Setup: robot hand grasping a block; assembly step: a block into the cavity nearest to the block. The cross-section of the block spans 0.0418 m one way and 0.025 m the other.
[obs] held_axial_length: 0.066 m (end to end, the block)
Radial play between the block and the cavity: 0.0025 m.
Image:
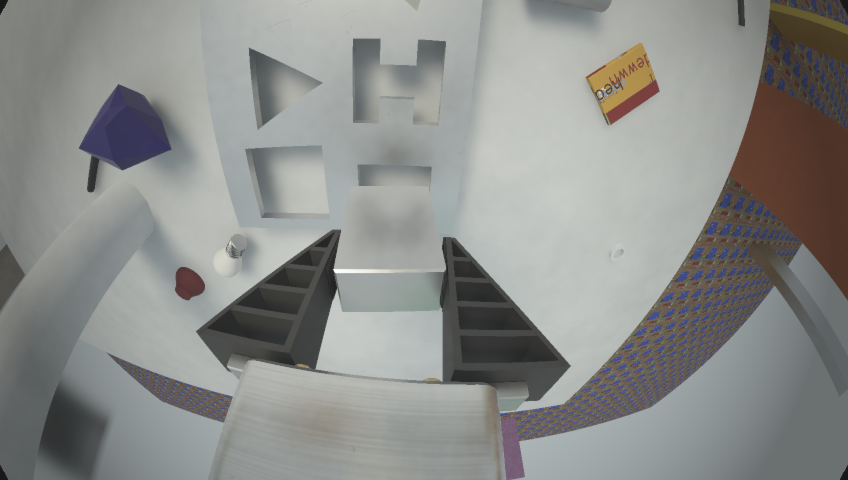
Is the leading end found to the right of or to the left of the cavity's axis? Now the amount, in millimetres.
Left, 1.4 mm
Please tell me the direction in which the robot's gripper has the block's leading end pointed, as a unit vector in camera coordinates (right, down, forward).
[-0.09, -0.62, 0.78]
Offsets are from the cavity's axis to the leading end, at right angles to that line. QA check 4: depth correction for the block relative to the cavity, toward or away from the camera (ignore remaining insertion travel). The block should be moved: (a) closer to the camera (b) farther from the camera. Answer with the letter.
b
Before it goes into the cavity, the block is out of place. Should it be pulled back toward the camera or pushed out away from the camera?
Pushed out
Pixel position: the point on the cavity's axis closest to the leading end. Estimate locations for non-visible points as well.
[391, 209]
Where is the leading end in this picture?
[389, 204]
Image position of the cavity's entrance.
[394, 186]
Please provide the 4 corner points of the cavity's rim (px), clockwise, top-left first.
[357, 164], [432, 166], [428, 207], [359, 204]
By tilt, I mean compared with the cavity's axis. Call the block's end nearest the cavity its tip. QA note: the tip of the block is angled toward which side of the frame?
Left
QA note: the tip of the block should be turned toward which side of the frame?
Right
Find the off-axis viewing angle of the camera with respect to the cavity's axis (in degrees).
28°
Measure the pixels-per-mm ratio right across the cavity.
1.5
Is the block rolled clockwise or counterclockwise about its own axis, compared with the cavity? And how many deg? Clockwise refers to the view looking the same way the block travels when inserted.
0°
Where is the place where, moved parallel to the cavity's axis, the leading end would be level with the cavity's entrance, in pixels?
[392, 181]
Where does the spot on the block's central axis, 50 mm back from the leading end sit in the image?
[389, 266]
